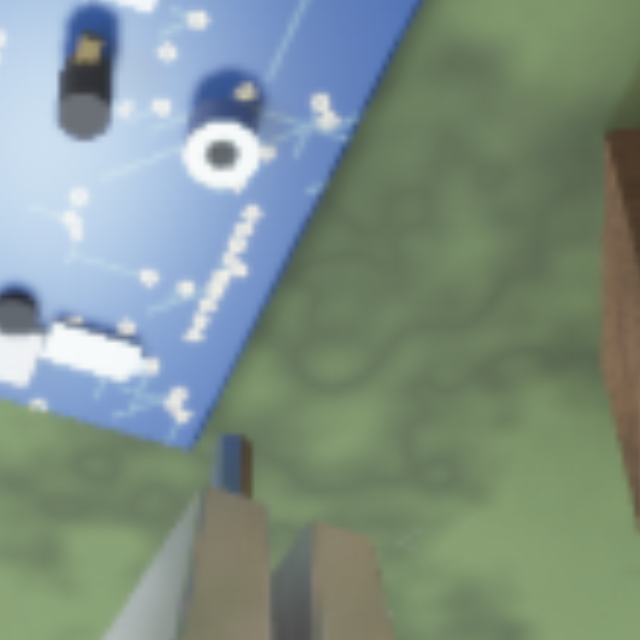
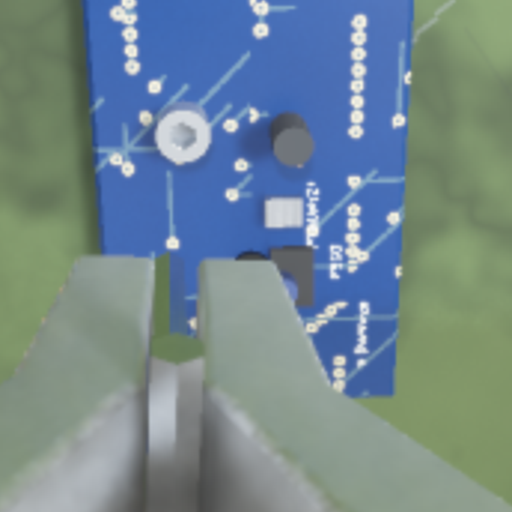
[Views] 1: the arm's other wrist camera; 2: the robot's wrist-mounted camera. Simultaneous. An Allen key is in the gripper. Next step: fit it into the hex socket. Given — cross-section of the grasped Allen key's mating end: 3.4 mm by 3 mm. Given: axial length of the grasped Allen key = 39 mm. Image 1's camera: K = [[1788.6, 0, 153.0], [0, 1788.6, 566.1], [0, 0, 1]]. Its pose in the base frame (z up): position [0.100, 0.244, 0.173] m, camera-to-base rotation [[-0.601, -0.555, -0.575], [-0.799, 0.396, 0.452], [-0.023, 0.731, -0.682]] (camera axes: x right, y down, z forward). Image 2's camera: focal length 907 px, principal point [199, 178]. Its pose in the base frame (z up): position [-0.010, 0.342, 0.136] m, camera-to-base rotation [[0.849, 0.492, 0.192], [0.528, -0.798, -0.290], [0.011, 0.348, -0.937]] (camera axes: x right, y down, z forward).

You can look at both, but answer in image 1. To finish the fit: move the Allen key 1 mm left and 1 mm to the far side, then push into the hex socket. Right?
No. That move goes the wrong way. Roll the Allen key 4° counterclockwise, as seen from its back end. Shift the Allen key 1 mm left and 1 mm to the near side. Then guide it straight in.
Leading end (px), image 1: [232, 444]
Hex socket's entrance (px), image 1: [222, 155]
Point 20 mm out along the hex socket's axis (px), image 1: [223, 271]
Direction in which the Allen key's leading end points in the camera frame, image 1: [0.05, -0.72, 0.69]
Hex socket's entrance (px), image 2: [183, 136]
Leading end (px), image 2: [168, 266]
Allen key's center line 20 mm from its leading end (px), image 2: [169, 378]
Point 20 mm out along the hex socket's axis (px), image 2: [182, 186]
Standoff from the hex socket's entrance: 44 mm
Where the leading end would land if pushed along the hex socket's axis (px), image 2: [175, 132]
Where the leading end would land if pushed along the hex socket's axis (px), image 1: [229, 163]
